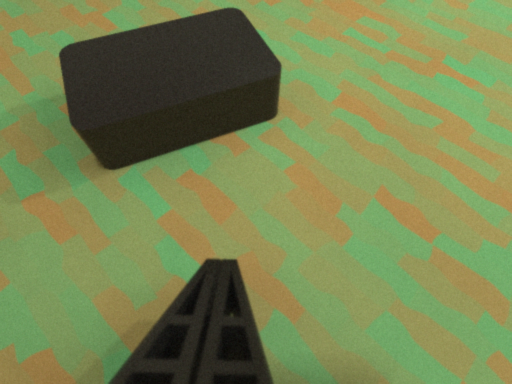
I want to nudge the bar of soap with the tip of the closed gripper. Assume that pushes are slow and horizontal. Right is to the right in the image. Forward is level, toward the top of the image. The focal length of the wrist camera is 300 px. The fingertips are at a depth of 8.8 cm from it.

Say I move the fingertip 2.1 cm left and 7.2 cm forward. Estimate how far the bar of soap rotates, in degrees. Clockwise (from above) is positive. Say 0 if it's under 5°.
0

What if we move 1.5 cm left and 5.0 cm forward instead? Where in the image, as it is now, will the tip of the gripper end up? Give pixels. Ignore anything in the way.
(190, 145)
